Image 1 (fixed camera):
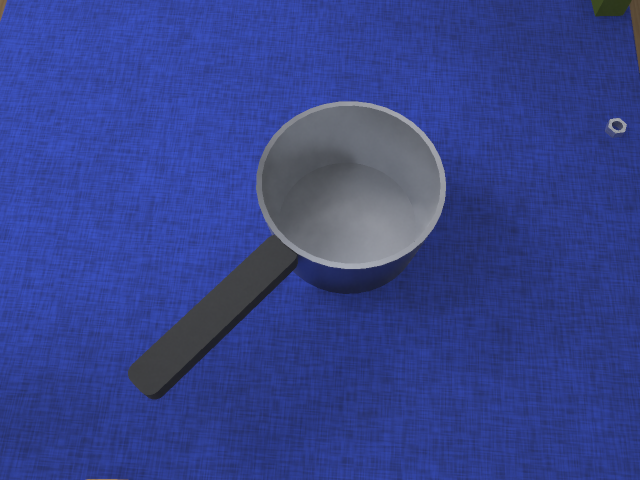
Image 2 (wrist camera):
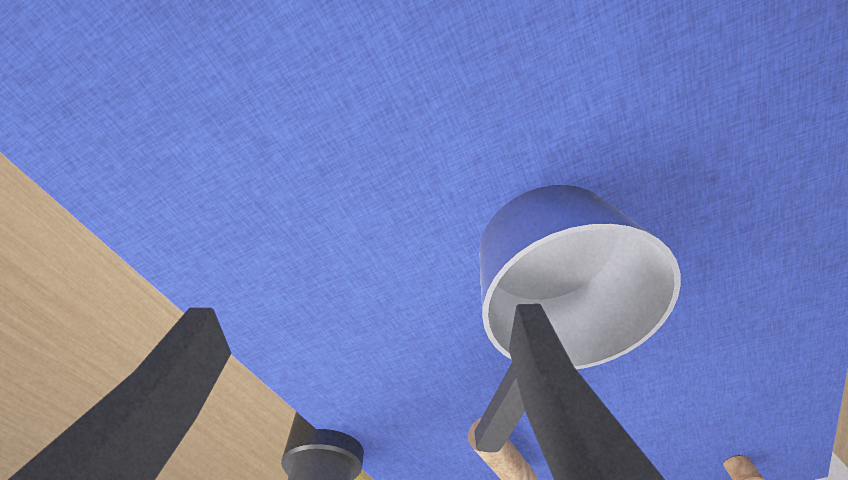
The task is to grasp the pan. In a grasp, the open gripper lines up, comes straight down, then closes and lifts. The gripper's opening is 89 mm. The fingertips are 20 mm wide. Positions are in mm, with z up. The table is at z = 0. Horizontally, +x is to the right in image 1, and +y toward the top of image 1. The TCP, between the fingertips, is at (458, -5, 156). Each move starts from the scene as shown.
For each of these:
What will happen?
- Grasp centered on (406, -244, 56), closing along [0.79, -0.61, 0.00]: It swings in the fingers, since they grip too far from its center of mass.
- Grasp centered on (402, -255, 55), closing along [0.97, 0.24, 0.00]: It slips out as the fingers close.
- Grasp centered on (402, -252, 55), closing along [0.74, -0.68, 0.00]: It swings in the fingers, since they grip too far from its center of mass.
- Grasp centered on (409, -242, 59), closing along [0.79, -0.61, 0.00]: It swings in the fingers, since they grip too far from its center of mass.
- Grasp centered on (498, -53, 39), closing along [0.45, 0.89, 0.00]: A finger hits the pan on the way in.
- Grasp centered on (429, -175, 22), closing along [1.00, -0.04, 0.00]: A finger hits the pan on the way in.
